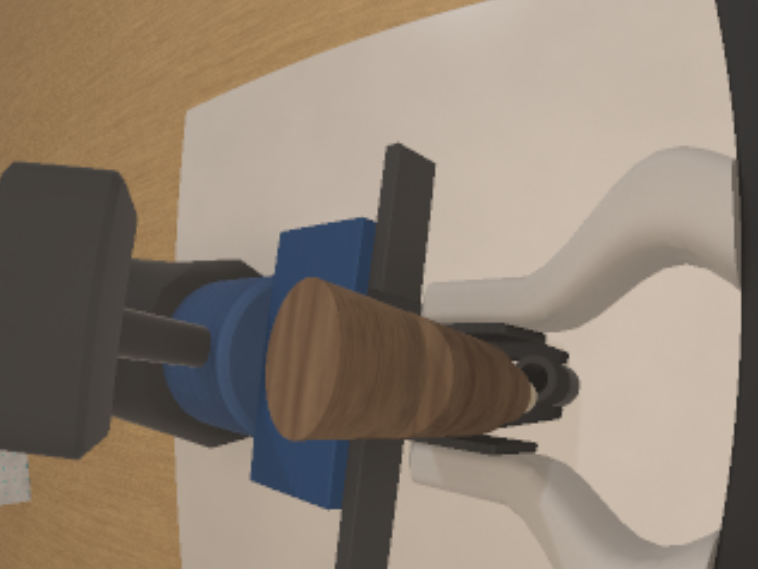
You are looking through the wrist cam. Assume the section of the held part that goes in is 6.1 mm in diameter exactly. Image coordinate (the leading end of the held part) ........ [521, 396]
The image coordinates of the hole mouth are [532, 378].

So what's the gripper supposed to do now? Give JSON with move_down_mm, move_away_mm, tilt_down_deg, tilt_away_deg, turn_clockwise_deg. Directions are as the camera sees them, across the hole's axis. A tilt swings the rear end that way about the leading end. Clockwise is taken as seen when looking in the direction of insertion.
{"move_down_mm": -3.9, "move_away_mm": 1.9, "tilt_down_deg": 1, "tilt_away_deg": 2, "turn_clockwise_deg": 0}
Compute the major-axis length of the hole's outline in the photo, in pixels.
32 px
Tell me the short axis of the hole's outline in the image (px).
30 px
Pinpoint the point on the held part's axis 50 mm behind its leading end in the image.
[394, 374]
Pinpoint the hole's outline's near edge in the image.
[547, 381]
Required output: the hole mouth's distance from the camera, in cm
12.0 cm
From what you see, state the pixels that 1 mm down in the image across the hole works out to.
4.9
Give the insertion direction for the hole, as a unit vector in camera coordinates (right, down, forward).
[0.52, 0.05, 0.85]
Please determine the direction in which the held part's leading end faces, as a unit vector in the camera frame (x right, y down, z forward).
[0.50, 0.06, 0.87]
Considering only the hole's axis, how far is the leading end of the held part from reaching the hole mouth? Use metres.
0.0112 m
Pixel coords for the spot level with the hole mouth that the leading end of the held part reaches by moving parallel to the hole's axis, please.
[537, 399]
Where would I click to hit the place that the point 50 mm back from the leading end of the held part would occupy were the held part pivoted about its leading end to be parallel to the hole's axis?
[382, 376]
